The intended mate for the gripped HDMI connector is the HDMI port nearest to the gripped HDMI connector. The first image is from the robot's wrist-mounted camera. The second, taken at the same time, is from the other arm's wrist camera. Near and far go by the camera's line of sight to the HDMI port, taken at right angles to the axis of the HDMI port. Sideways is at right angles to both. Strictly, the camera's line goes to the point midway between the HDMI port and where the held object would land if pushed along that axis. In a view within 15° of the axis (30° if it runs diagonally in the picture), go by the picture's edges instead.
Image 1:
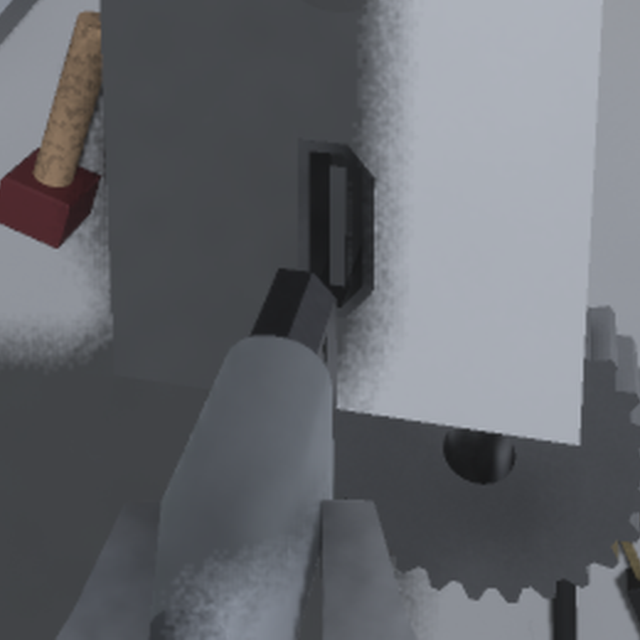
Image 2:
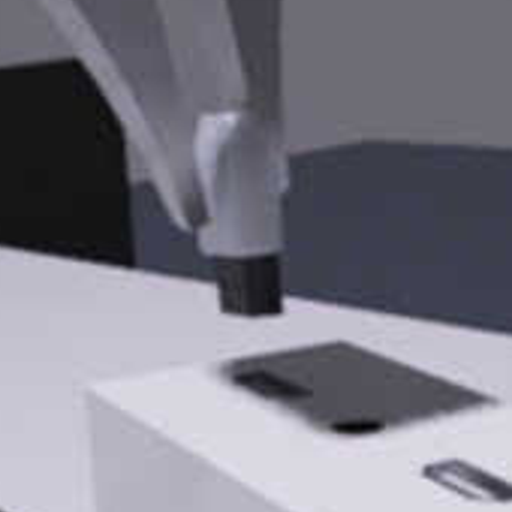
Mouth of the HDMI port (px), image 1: x=335, y=231
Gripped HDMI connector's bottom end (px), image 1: x=309, y=345
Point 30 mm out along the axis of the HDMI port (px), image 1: x=232, y=461
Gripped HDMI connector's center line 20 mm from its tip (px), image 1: x=237, y=554
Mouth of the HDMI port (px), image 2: x=267, y=385
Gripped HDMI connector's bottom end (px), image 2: x=248, y=314
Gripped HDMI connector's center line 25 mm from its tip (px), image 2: x=229, y=138
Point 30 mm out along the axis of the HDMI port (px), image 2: x=255, y=173
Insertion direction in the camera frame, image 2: [0.08, 0.97, 0.24]
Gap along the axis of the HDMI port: 9 mm
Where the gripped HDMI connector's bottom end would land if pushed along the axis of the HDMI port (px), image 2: x=252, y=378
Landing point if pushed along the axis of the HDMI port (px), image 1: x=334, y=284

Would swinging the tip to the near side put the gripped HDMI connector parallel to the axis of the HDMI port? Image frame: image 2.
No

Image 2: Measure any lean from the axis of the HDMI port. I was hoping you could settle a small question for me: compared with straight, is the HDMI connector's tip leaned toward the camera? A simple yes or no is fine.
Yes

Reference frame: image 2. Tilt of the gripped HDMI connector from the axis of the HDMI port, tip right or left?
Right

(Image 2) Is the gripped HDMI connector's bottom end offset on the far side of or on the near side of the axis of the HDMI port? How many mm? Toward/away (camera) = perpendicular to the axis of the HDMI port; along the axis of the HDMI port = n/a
Far side, 5 mm
